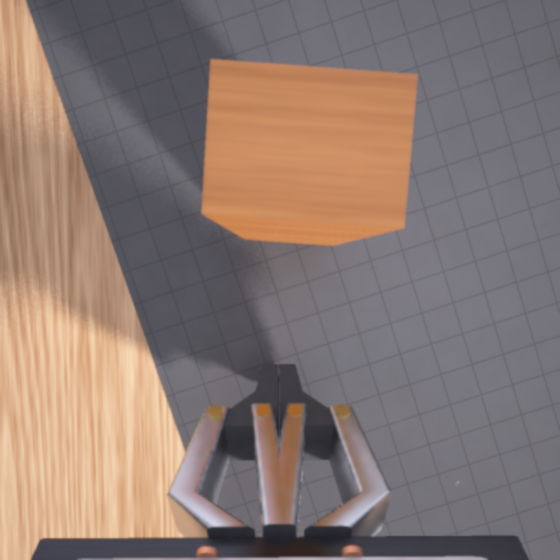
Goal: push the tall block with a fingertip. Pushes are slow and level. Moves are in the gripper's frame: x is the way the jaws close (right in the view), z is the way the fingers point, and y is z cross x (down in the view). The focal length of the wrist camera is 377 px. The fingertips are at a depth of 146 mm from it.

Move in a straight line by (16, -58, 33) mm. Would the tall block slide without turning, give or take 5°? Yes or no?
No

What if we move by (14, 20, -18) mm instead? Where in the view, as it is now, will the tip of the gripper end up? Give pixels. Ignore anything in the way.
(315, 454)

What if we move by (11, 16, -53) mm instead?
(318, 557)
